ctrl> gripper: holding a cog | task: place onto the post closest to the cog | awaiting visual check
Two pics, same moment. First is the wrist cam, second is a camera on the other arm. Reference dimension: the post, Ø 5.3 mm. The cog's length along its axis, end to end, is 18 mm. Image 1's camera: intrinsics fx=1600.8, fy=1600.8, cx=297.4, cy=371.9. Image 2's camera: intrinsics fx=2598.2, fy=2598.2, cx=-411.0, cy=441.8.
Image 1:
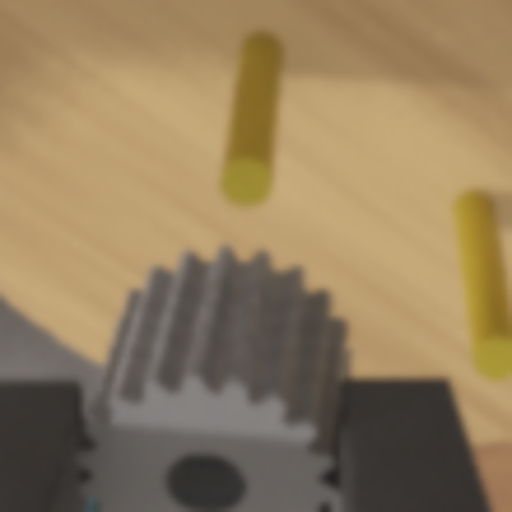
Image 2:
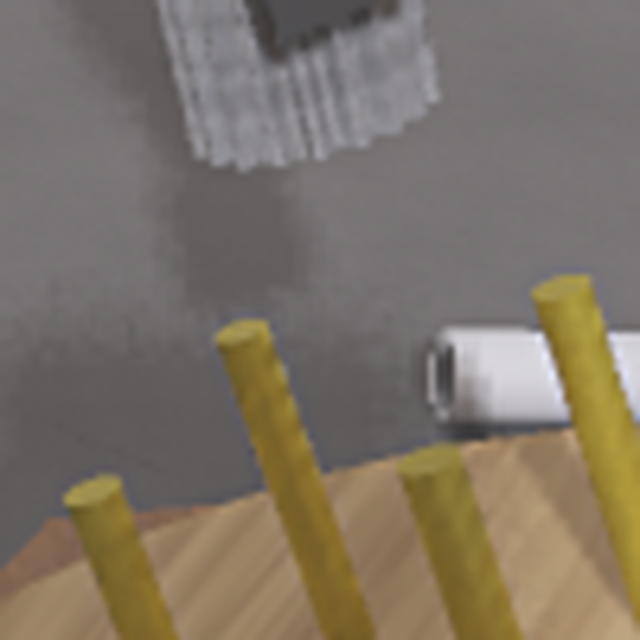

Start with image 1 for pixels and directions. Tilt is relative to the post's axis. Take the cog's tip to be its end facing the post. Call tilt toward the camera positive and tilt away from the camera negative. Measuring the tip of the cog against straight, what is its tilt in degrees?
+5.1°
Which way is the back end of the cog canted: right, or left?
It's canted left.
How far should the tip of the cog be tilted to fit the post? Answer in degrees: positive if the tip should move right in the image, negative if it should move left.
-3.1°
